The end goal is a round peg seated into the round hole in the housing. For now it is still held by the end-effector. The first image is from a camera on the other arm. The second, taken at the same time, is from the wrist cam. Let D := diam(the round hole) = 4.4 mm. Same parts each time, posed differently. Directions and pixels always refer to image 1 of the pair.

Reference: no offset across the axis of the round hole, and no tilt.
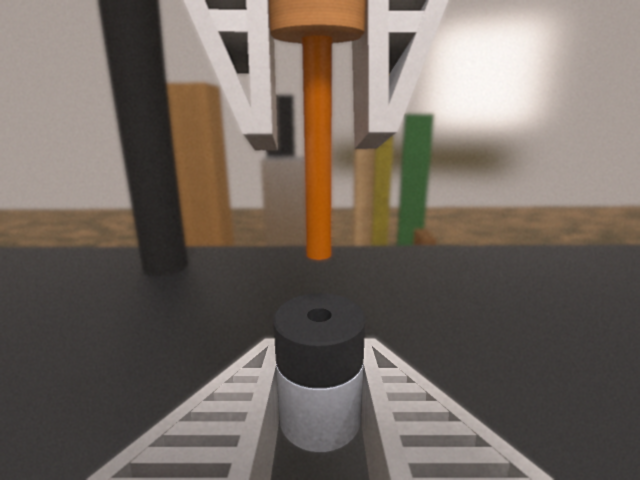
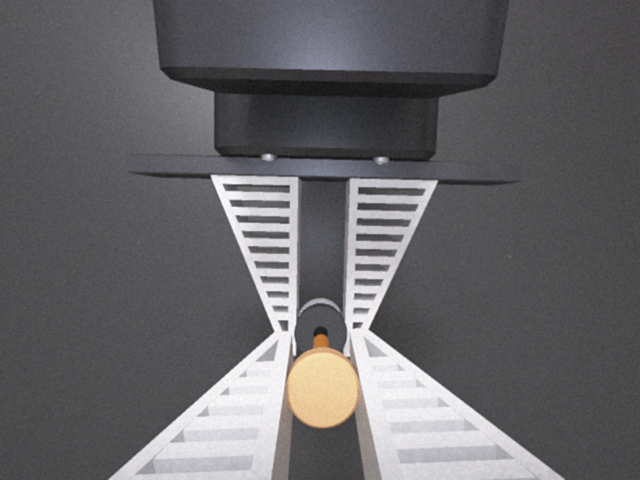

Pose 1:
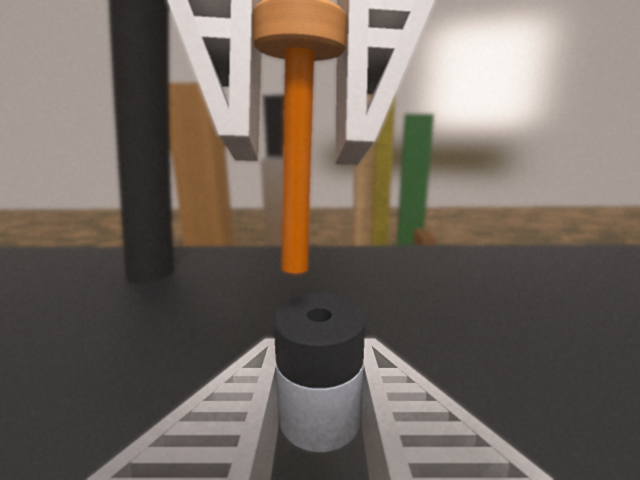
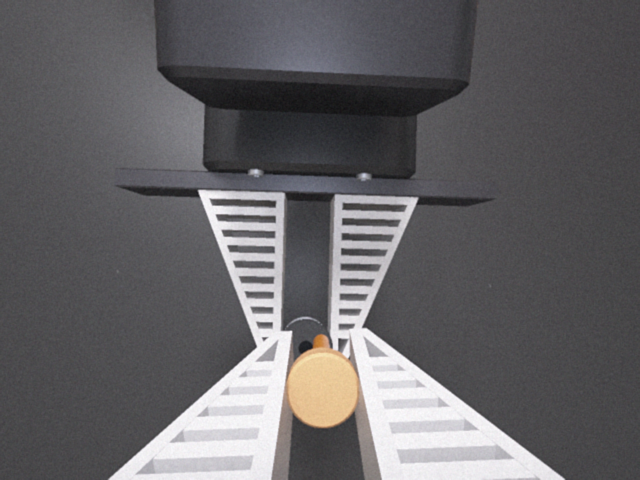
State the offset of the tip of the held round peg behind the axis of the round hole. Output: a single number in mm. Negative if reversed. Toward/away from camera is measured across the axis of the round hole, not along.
-3

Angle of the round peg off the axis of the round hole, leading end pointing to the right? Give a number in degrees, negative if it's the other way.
-3

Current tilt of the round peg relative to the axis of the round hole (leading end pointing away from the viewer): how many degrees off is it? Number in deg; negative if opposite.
-7

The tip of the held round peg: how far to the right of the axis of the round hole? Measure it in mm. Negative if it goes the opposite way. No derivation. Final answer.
-4

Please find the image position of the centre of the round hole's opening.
(319, 314)

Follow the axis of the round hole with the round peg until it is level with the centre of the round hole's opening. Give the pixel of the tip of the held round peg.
(296, 324)

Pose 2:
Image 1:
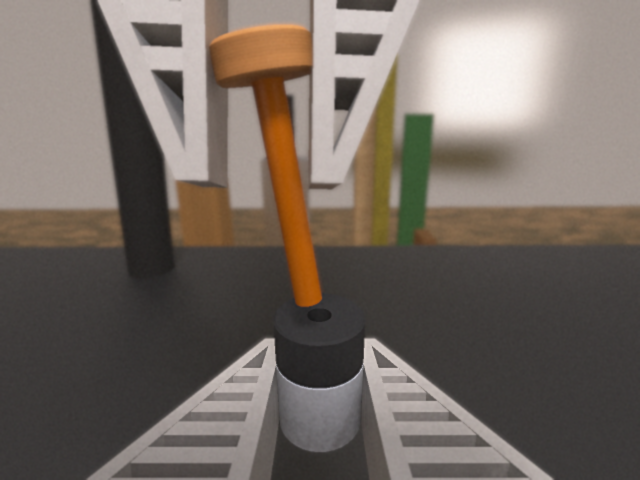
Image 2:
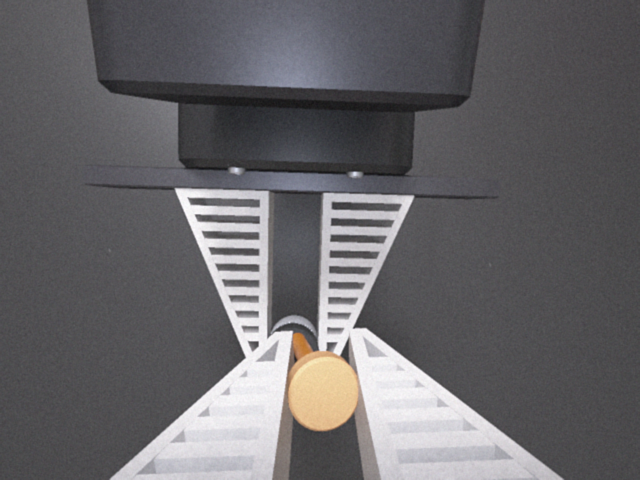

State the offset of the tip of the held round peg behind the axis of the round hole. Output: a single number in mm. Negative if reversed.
-6

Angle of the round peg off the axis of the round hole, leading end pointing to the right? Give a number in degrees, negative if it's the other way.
9

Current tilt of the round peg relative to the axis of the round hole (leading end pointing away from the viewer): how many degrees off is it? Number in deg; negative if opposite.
-2

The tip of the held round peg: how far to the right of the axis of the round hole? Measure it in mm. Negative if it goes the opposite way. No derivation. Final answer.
-2

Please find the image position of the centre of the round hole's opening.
(319, 314)

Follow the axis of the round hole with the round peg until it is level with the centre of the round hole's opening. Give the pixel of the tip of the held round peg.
(309, 335)

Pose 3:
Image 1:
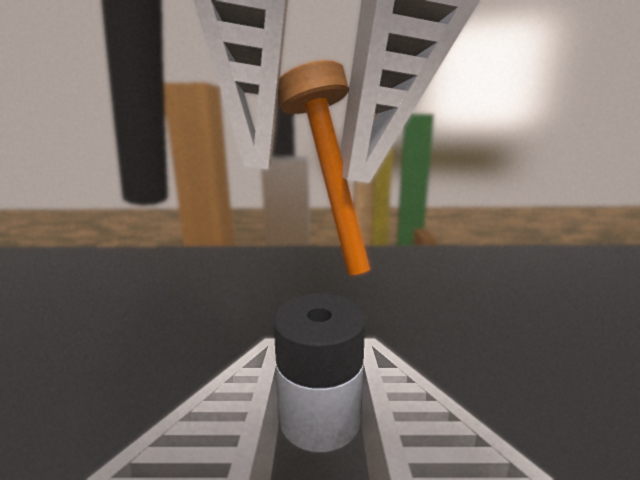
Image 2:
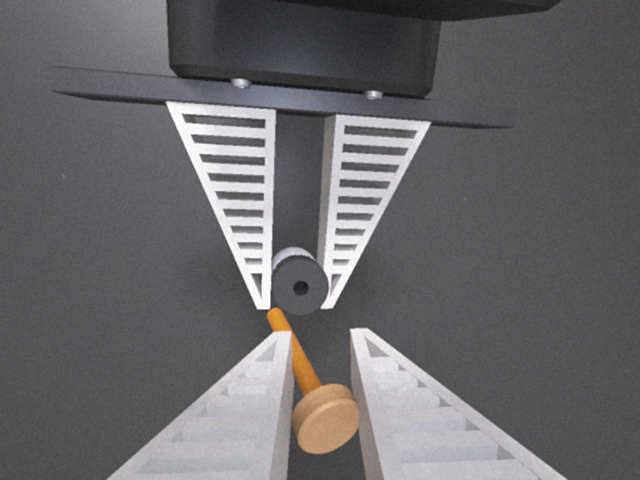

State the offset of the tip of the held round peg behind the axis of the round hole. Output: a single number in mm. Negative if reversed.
6

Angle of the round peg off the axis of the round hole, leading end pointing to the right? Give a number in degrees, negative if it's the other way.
15

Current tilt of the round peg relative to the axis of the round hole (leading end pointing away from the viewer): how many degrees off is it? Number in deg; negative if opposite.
-15

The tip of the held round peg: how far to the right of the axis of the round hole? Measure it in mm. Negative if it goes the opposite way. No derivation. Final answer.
7

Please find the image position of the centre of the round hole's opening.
(319, 314)

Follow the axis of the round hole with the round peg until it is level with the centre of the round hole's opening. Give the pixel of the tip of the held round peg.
(358, 298)

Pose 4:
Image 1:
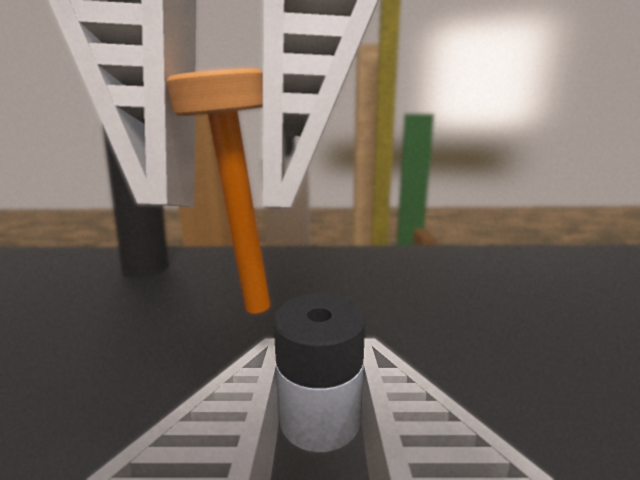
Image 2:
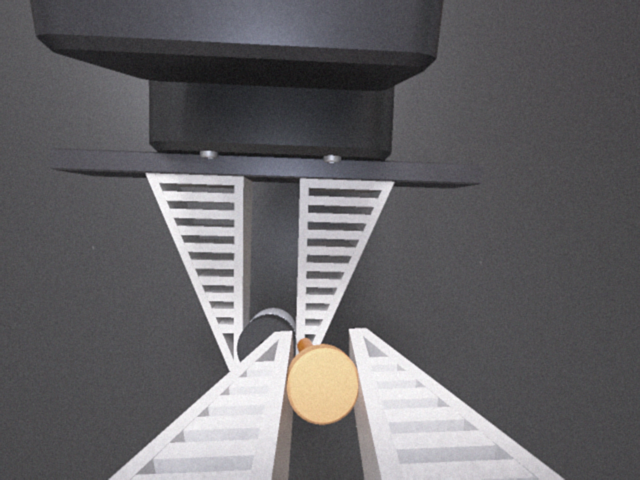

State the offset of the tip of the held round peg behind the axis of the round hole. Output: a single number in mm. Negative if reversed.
0

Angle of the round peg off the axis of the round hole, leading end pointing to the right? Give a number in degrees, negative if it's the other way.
5

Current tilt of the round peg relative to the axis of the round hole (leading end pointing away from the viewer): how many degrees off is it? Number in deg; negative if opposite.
1

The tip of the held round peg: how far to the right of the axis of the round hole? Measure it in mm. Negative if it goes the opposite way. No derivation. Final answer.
-11

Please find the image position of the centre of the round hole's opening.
(319, 314)

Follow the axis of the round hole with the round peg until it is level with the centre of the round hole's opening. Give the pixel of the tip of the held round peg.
(258, 319)
